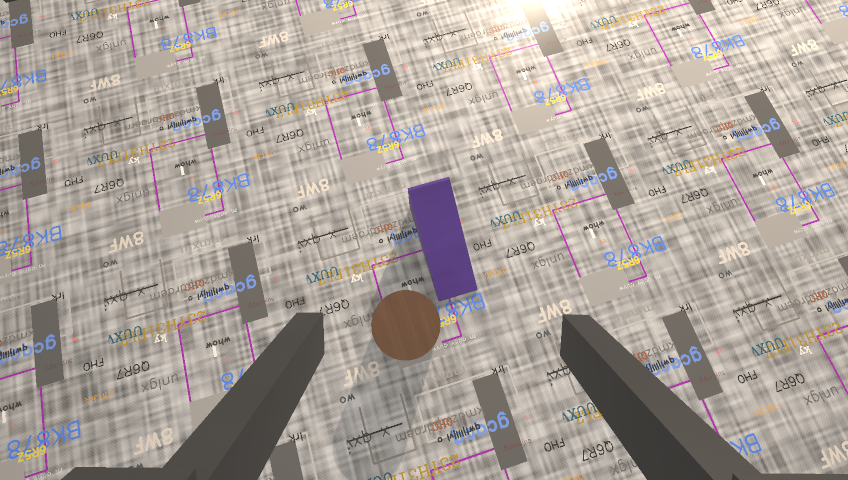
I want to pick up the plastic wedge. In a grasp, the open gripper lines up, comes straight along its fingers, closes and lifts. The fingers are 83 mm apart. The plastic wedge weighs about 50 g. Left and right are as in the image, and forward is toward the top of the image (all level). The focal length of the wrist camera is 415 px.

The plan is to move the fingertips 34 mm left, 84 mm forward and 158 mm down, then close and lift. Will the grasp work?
No

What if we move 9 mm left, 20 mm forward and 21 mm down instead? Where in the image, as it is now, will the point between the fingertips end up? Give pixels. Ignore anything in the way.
(417, 285)

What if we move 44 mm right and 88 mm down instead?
(515, 339)

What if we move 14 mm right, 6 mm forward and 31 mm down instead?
(472, 321)

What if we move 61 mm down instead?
(437, 337)
